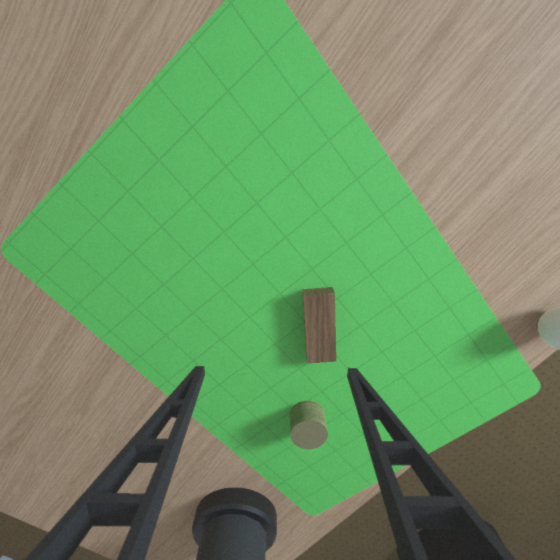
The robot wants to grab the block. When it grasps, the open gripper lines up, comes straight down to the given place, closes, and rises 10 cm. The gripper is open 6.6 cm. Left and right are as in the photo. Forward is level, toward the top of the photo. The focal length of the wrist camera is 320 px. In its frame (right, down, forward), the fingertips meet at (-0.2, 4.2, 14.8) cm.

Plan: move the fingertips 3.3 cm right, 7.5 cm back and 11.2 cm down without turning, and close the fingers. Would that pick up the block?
No

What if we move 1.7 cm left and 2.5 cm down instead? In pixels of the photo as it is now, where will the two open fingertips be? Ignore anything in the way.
(184, 341) and (307, 343)

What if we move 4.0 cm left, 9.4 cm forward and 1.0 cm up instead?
(53, 149) and (252, 153)

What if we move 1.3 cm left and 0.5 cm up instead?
(173, 377) and (320, 379)

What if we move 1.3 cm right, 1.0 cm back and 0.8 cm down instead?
(236, 376) and (369, 377)

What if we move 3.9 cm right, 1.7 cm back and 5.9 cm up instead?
(293, 532) and (505, 534)

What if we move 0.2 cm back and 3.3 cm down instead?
(217, 336) and (335, 338)

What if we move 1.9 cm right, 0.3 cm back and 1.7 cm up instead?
(242, 401) and (401, 403)

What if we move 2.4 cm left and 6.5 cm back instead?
(169, 472) and (293, 473)
